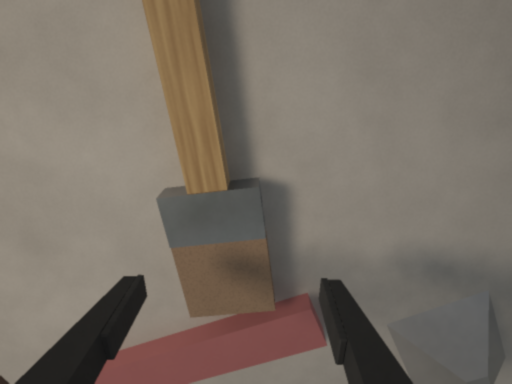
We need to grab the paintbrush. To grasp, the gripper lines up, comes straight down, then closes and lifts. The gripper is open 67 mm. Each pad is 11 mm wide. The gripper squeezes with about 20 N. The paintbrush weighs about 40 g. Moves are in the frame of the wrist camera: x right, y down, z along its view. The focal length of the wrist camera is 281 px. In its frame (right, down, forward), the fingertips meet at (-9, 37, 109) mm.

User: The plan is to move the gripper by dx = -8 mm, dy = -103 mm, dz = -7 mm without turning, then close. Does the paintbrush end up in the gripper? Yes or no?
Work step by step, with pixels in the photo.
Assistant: Open fingertips: (117, 7) and (302, 8)
Their height above the table: 8 mm
Way in: clear.
The fingers overlap it by 4 mm from their tips.
Width at the pads: 17 mm
Once gripped, the pads press on it head-on.
Weight: about 40 g
Center of mass: (212, 202), 79 mm horizontally from the middle of where it's gripped
The pads can hold that.
Answer: Yes

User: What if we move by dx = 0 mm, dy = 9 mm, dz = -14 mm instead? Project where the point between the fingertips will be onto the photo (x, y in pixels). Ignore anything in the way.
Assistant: (229, 326)

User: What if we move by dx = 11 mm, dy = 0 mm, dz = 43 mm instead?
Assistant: (260, 259)

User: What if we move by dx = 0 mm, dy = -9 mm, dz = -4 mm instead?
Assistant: (232, 266)

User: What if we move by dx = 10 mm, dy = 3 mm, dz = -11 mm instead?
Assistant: (259, 305)

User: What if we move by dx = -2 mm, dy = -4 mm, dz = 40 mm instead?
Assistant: (235, 254)

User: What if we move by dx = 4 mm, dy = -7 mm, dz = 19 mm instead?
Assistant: (244, 256)
